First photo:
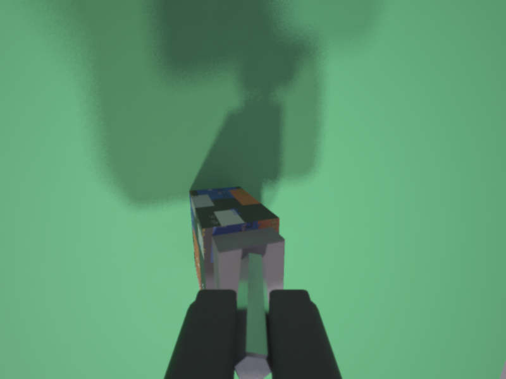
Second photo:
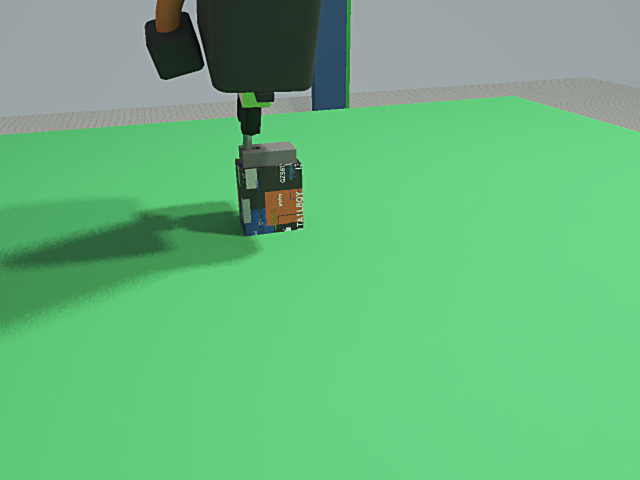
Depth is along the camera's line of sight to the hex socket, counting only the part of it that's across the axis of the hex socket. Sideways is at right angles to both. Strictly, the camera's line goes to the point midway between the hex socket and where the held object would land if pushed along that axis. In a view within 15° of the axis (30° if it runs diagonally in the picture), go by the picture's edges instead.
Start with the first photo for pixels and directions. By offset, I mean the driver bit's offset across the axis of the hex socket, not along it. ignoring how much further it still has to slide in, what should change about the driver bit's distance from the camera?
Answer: make it farther

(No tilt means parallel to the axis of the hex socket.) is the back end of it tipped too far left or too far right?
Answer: left

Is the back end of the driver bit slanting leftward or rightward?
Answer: It slants leftward.

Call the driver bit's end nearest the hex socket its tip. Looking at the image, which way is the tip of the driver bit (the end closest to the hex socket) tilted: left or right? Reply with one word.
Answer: right

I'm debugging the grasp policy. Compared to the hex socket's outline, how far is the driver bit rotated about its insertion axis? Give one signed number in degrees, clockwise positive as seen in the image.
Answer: -18°

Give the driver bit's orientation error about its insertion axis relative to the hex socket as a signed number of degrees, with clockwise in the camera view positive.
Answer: -18°
